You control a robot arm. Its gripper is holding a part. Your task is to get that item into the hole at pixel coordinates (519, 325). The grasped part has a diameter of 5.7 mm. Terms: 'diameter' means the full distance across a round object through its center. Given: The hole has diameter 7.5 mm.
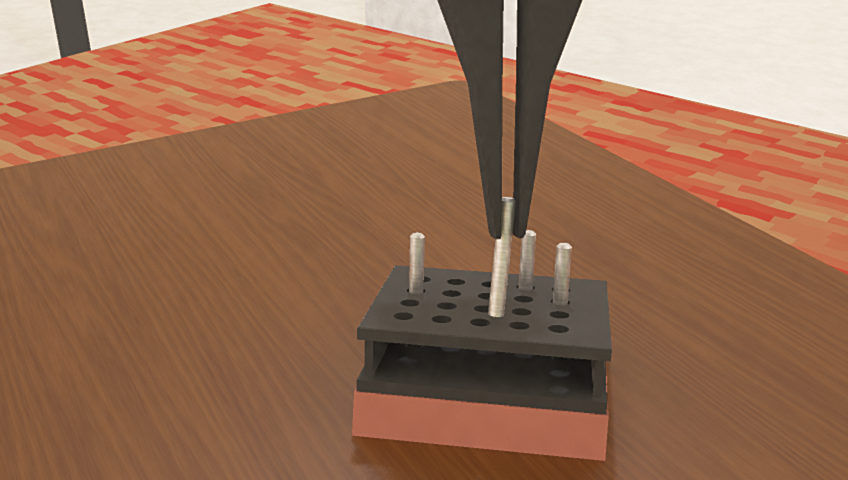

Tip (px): (495, 317)
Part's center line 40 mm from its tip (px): (507, 205)
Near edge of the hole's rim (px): (519, 329)
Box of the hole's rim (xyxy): [508, 321, 529, 329]
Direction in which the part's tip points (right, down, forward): [-0.08, 0.98, 0.19]
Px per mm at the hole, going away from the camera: 1.0
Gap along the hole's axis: 3 mm
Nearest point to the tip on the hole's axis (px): (519, 317)
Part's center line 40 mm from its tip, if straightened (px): (501, 207)
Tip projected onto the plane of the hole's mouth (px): (495, 325)
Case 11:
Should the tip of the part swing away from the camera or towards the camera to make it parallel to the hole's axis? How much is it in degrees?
Away, 6 degrees
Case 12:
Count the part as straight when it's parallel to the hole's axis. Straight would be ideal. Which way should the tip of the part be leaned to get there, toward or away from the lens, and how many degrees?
Away from the lens, 6°
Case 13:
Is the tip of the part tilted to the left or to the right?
The tip is tilted to the left.
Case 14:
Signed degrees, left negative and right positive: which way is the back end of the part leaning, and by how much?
+3°
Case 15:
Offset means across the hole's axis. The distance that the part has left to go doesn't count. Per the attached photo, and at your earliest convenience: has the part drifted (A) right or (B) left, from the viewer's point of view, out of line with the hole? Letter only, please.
B
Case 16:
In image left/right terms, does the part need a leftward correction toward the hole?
No
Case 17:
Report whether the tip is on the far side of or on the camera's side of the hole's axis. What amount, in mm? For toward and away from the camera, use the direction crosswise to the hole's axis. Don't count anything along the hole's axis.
Camera's side, 1 mm
